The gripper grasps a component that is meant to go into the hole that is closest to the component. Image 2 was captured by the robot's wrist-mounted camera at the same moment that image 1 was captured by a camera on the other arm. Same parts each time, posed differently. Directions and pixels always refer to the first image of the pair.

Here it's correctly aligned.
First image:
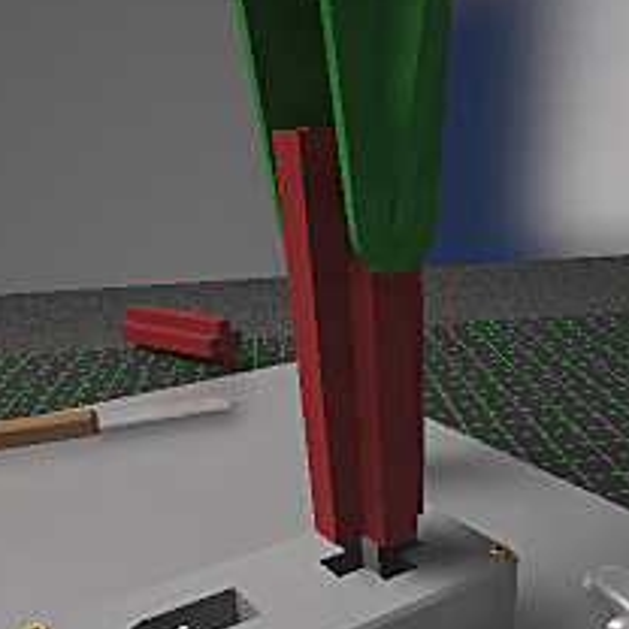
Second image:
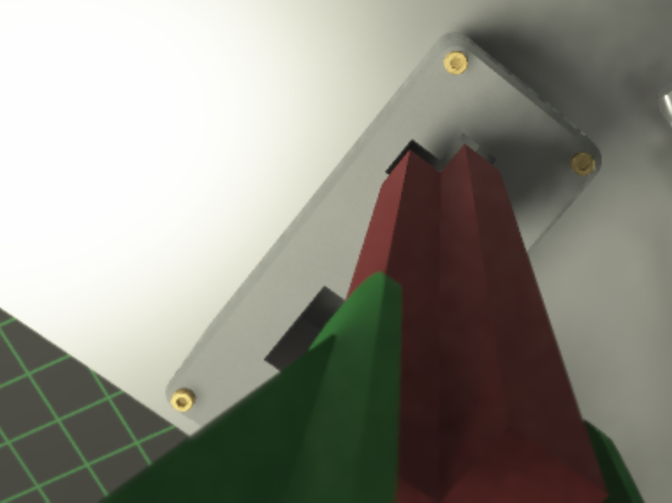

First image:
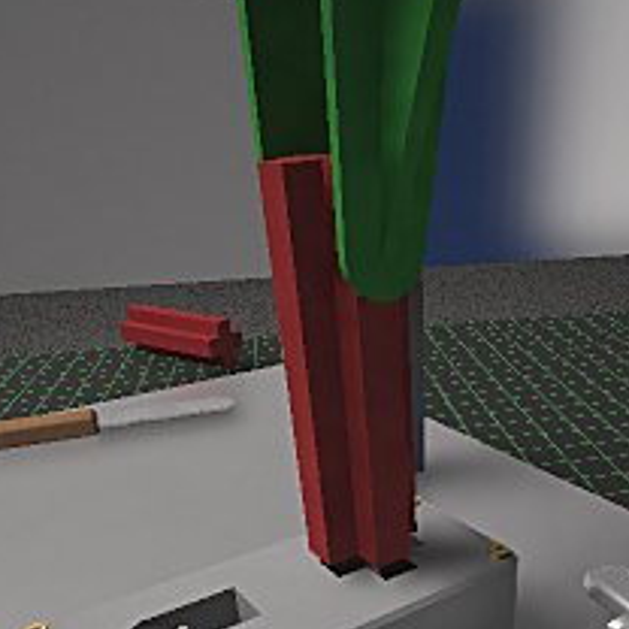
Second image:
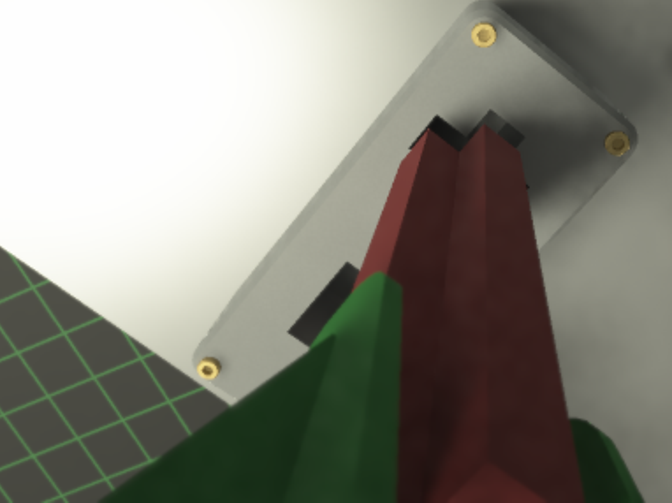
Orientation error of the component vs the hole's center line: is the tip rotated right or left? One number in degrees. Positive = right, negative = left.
1

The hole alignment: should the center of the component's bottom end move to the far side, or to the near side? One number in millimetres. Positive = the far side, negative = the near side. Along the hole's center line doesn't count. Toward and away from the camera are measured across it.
1

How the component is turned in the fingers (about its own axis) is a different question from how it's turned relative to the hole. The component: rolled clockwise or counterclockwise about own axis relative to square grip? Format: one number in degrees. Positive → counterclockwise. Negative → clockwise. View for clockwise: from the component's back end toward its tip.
0
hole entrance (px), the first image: (372, 552)

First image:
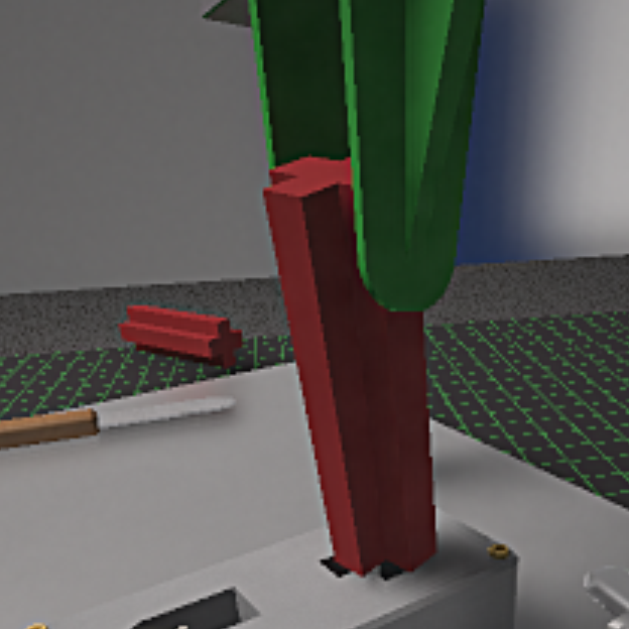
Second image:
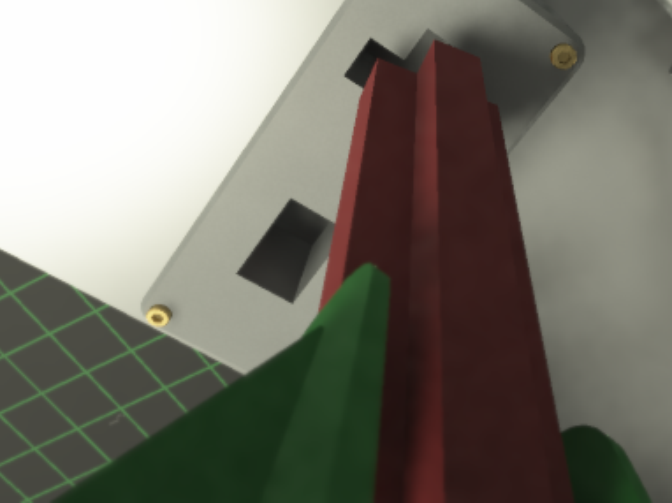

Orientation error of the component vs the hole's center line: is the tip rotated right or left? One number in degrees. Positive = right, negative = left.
4

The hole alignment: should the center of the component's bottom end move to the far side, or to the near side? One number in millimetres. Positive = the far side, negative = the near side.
2

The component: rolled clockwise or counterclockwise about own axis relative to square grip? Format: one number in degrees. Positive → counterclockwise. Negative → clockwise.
12
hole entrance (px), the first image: (372, 552)

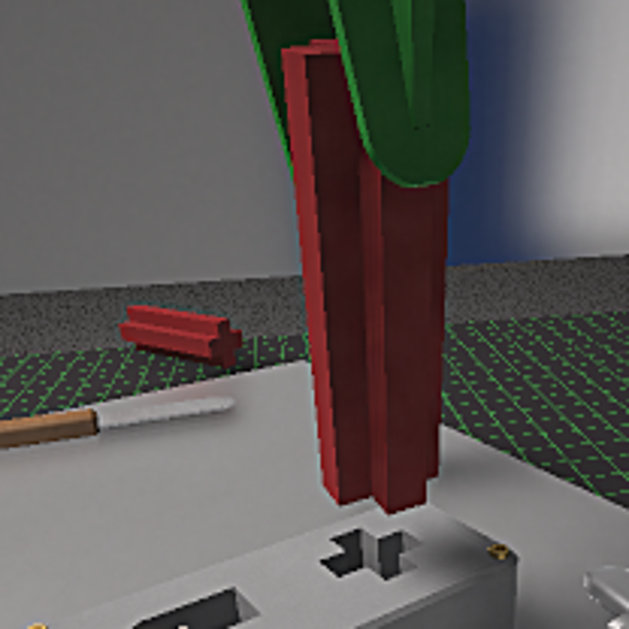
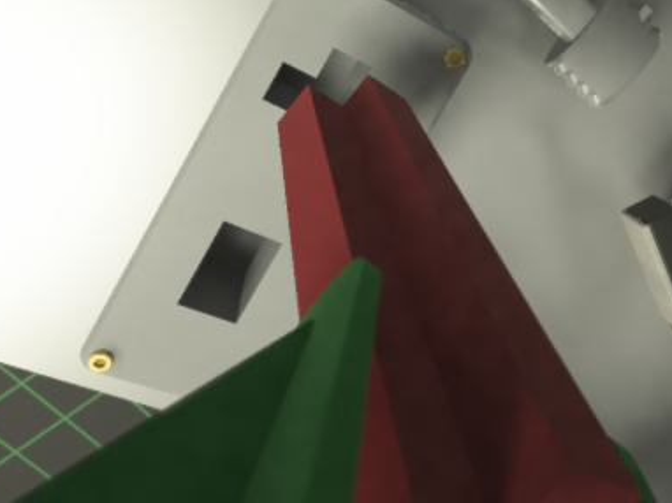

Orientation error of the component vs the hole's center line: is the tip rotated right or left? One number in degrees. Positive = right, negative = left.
-1

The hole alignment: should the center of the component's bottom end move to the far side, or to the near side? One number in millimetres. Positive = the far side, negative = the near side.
2

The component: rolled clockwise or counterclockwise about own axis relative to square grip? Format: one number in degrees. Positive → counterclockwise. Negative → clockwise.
-1
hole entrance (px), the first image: (372, 552)

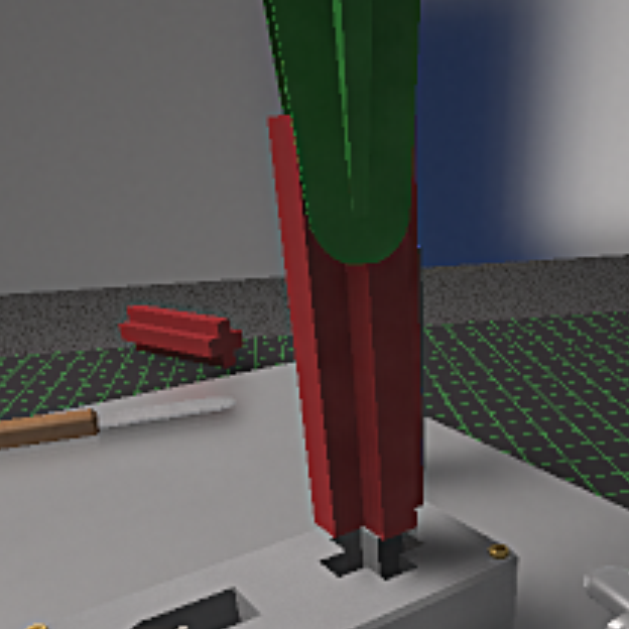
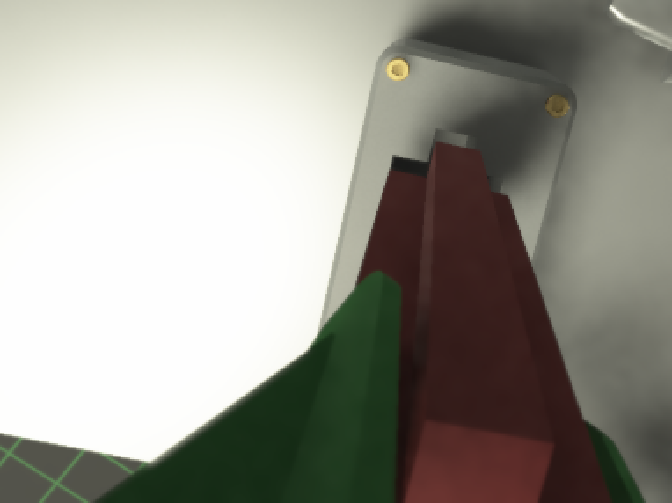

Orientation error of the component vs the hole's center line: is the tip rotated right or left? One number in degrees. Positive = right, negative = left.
0

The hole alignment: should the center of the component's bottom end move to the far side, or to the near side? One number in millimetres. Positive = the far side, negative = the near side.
0

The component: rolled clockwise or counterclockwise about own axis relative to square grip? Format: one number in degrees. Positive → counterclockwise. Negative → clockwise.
26
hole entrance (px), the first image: (372, 552)
